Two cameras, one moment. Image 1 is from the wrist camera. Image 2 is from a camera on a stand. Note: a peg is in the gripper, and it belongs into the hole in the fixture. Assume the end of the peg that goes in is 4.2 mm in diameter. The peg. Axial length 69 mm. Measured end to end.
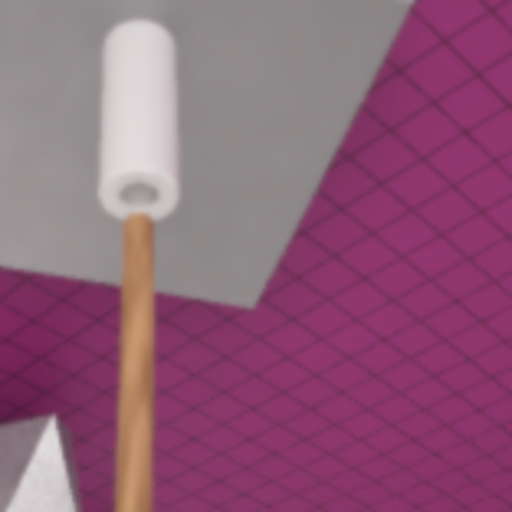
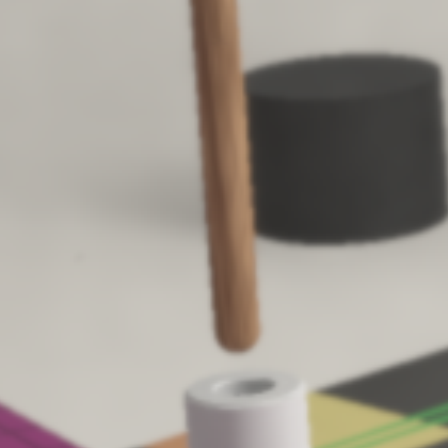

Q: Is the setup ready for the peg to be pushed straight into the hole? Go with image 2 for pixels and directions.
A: Yes. It's lined up and straight, so push it straight in.

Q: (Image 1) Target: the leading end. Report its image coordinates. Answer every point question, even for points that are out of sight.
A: (139, 215)

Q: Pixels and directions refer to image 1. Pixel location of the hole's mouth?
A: (139, 197)

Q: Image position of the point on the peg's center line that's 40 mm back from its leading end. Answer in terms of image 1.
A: (134, 472)

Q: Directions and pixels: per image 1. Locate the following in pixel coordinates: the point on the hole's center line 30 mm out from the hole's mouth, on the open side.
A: (137, 377)

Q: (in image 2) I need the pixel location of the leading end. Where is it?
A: (238, 352)

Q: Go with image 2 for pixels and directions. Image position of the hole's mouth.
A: (244, 386)

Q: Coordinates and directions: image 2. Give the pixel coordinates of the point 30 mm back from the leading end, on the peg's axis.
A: (215, 26)

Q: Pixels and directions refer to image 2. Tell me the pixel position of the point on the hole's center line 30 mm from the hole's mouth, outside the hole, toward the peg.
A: (219, 62)

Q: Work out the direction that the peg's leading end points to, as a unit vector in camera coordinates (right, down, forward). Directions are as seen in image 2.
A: [0.04, 0.96, 0.27]

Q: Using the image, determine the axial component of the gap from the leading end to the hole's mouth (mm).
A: 3.2 mm

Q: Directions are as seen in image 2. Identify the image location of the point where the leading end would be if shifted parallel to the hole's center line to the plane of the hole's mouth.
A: (241, 386)

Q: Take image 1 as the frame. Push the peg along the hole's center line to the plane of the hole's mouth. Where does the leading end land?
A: (139, 198)

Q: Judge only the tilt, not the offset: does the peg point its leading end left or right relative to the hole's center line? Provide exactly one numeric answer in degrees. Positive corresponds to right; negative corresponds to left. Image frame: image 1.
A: 0.1
